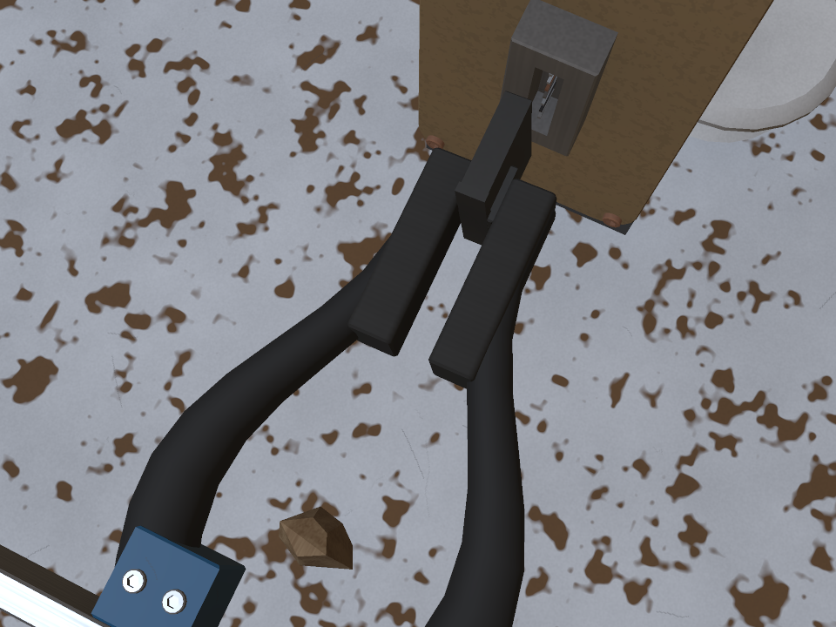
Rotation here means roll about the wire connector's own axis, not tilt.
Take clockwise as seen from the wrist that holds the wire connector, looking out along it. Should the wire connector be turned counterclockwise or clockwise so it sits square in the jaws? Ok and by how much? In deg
clockwise, 2°
